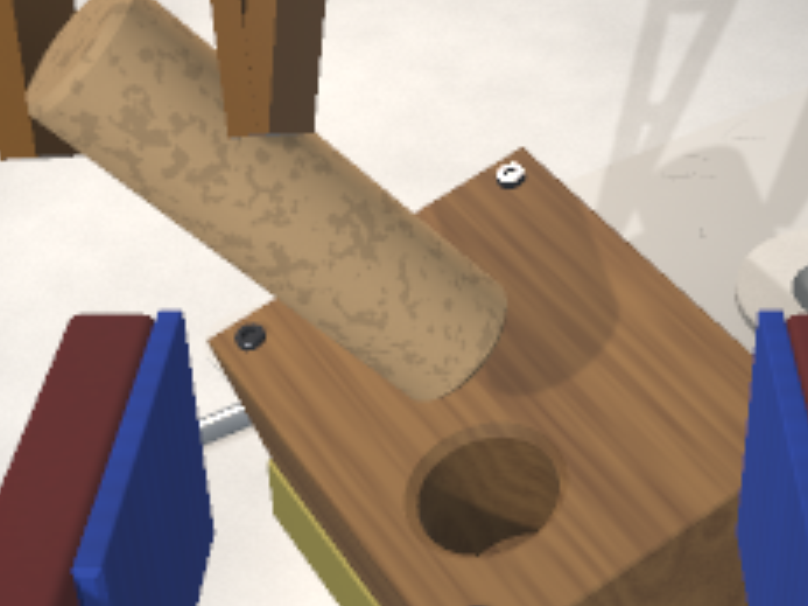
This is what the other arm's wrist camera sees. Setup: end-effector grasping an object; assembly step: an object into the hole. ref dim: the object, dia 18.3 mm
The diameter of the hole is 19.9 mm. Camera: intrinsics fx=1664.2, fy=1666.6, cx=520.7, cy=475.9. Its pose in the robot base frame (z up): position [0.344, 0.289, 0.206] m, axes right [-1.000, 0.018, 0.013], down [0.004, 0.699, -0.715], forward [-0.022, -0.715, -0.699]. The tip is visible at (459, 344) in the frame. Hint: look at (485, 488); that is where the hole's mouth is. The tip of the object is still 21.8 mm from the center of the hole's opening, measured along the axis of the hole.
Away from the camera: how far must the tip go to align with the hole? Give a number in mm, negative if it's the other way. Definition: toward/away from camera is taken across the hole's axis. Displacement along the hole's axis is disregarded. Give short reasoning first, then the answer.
Tip at (459, 344), hole at (485, 488)
Gap along the axis ≈ 21.8 mm
Pushed straight in, it lands at (497, 448)
Its miss has a component of 33.2 px away from the camera
Scale that way ≈ 5.65 px/mm
Offset = 33.2 / 5.65 = 5.9 mm
Answer: -5.9
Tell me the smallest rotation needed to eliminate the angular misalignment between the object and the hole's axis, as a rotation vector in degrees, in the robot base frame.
[-5, -30, 5]
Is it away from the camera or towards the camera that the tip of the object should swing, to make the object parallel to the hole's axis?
Away
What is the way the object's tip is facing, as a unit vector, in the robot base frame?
[-0.69, -0.02, -0.73]
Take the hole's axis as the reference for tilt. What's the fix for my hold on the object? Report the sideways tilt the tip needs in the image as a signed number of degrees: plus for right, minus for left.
-28°
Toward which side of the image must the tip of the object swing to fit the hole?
Left
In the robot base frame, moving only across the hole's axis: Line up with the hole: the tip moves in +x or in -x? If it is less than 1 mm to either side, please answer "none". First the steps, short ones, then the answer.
Move right ≈ -3.5 mm, along [-0.94, -0.24, 0.25]
Move away from the camera ≈ -5.9 mm, along [0.27, -0.96, 0.07]
x: -3.5 × -0.94 + -5.9 × 0.27 = 1.7 mm
Answer: +x
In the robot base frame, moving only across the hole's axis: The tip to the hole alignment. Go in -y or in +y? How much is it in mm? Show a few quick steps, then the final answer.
Move right ≈ -3.5 mm, along [-0.94, -0.24, 0.25]
Move away from the camera ≈ -5.9 mm, along [0.27, -0.96, 0.07]
y: -3.5 × -0.24 + -5.9 × -0.96 = 6.5 mm
Answer: 6.5 mm +y
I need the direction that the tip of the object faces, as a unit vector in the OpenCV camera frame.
[0.68, 0.50, 0.54]
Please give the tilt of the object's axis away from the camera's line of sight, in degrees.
62
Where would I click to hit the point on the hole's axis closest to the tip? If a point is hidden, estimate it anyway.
(445, 386)
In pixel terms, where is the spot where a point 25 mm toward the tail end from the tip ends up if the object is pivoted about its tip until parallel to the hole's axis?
(407, 203)
